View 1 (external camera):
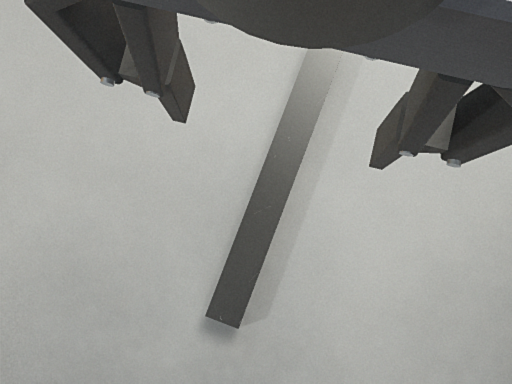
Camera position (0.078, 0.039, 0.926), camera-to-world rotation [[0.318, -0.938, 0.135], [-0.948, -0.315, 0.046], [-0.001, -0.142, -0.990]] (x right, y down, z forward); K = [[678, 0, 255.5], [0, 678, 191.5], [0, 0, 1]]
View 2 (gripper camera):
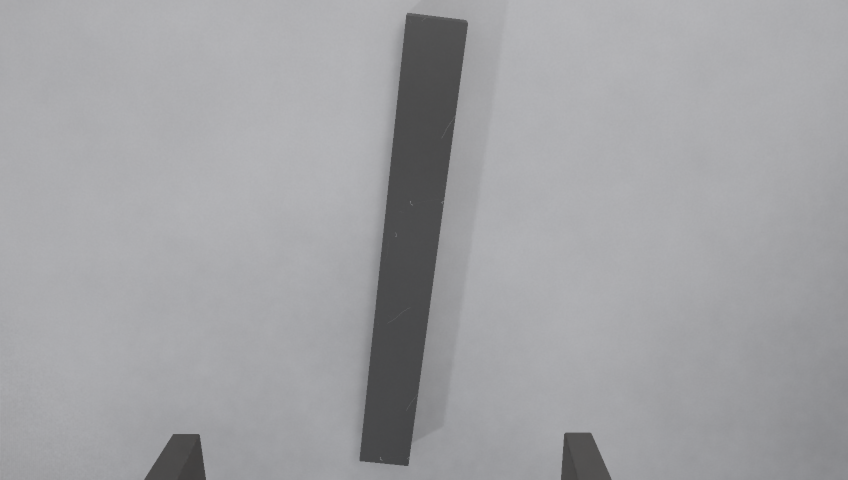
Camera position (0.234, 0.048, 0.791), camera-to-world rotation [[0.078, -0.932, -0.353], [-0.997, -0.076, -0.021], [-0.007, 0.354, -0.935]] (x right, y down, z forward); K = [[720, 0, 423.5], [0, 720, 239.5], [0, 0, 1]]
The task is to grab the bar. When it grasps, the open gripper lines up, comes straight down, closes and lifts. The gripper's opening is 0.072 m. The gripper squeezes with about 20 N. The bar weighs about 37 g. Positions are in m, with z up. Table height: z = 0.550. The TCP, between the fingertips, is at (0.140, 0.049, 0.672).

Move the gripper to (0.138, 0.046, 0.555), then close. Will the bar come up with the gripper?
Yes.

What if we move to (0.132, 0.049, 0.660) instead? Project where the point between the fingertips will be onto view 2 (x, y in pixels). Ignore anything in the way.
(383, 461)

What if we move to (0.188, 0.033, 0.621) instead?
(475, 175)

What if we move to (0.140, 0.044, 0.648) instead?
(413, 400)

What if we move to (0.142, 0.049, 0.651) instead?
(392, 399)

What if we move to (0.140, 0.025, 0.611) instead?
(482, 331)
